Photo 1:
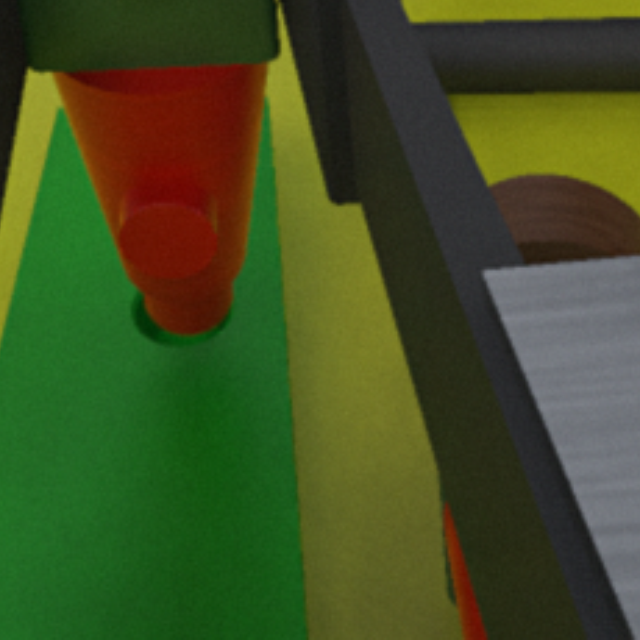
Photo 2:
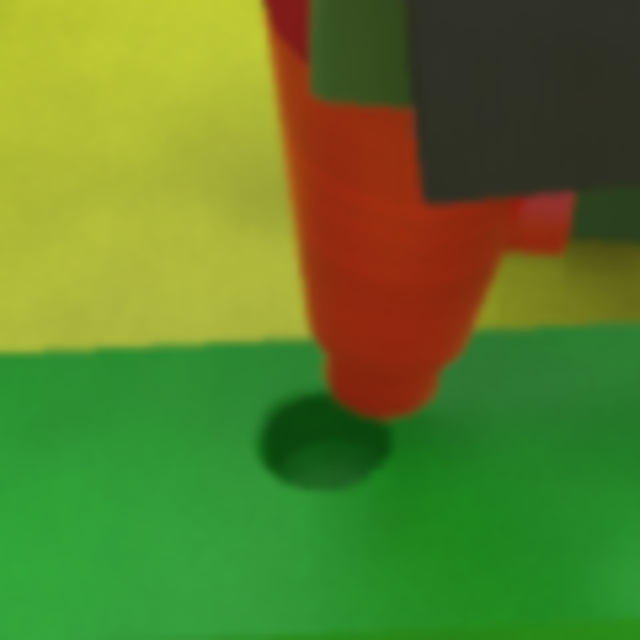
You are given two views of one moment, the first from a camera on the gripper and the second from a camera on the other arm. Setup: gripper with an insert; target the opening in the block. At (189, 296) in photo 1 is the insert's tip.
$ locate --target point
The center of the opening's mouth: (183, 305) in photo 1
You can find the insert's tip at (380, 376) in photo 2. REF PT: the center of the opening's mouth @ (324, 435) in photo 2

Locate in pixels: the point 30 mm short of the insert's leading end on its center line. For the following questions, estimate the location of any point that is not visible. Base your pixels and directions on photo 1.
(164, 84)

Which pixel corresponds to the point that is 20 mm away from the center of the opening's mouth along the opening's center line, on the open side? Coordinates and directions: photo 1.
(165, 154)

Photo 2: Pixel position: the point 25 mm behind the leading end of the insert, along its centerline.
(410, 153)

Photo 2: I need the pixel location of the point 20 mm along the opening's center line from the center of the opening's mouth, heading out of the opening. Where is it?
(301, 272)

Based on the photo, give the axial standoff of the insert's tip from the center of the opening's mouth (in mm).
5.7 mm

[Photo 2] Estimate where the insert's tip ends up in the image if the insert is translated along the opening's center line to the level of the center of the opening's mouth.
(385, 420)

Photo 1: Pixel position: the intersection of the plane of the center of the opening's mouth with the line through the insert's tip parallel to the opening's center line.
(194, 340)

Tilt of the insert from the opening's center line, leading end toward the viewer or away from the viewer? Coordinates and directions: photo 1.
Away

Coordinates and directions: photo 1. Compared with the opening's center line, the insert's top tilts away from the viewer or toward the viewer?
Toward

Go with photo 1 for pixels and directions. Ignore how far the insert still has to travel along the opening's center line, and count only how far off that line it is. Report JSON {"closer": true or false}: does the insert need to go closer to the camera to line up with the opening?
{"closer": false}

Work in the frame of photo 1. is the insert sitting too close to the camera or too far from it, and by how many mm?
too close to the camera, 5.5 mm
